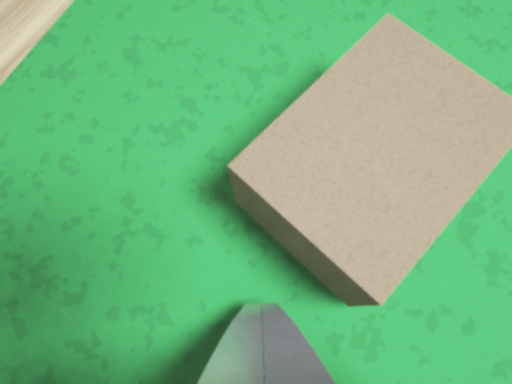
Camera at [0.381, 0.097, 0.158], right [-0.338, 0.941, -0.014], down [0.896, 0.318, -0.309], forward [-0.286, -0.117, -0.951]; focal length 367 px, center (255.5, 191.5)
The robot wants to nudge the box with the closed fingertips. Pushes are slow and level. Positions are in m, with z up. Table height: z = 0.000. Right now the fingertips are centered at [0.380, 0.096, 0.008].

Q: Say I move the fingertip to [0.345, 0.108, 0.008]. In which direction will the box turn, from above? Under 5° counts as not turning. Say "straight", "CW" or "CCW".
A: straight
